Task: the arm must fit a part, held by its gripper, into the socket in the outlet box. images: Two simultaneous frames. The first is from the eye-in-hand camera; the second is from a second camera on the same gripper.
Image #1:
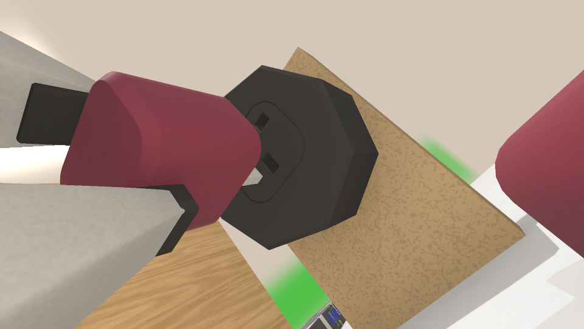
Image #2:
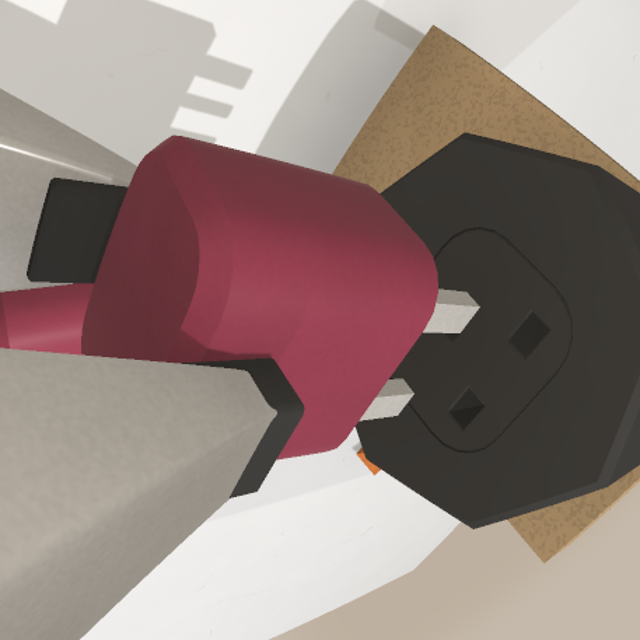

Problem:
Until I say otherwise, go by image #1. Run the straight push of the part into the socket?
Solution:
Not yet. Shift the part 4 mm toward the top of the picture and 4 mm away from the viewer. Then push it straight in.

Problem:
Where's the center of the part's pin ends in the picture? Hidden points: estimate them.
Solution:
[244, 160]

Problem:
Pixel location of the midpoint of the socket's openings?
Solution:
[260, 152]

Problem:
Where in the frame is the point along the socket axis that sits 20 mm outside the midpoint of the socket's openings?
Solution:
[230, 151]

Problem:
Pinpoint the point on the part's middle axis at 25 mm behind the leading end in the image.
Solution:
[196, 162]

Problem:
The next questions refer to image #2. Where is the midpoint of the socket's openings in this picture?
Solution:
[468, 341]

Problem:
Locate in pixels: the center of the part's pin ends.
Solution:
[404, 322]

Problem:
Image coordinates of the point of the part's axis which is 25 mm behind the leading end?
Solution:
[304, 318]

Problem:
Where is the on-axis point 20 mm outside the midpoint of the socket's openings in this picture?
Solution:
[408, 343]

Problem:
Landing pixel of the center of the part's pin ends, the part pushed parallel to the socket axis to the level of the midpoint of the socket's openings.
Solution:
[452, 322]

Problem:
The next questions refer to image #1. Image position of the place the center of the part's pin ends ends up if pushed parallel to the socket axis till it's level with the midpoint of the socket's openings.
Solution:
[267, 160]

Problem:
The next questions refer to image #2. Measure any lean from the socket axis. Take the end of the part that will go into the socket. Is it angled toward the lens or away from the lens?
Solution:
Toward the lens

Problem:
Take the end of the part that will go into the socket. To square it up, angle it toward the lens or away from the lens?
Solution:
Away from the lens
